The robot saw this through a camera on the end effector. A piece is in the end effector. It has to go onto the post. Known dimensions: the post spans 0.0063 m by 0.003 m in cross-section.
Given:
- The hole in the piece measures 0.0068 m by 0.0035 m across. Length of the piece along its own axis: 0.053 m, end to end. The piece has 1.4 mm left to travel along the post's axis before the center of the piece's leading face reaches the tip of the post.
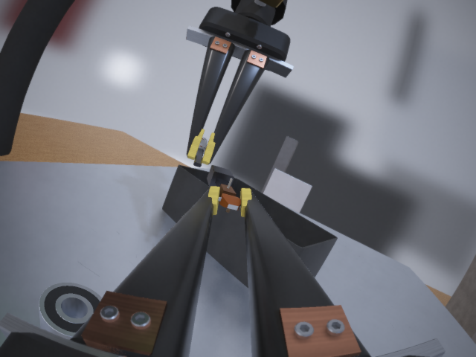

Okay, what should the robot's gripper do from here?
Swing the piece's tail end 8 degrees to the left, pivoting on its leading end. Move the piece 16 mm to the left and 6 mm toward the viewer. Then slide it straight on.
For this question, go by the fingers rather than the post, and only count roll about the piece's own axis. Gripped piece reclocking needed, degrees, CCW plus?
+17°
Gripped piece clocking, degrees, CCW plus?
-17°
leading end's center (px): (218, 174)
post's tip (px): (197, 164)
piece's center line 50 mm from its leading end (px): (231, 204)
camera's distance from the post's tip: 18.9 cm
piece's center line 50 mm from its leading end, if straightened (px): (220, 202)
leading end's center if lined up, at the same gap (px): (197, 165)
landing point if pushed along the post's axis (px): (218, 174)
